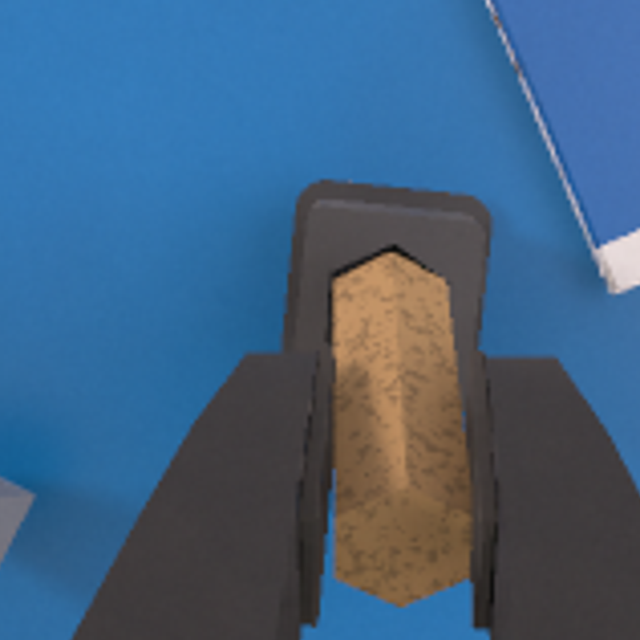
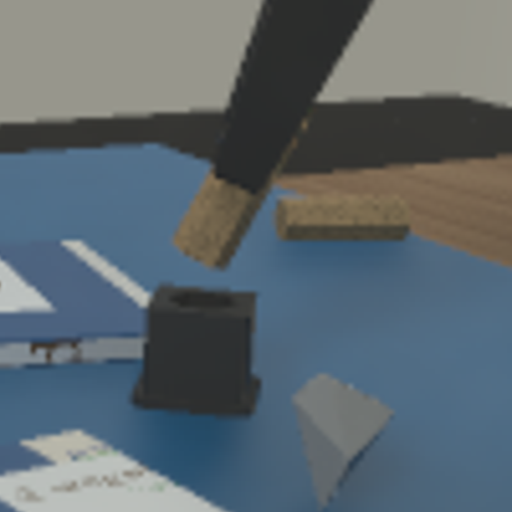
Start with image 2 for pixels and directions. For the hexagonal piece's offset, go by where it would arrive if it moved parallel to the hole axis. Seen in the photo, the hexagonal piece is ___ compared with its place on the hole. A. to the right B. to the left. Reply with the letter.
B
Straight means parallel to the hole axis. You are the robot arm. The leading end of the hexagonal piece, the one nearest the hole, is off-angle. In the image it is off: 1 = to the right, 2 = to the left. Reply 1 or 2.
2
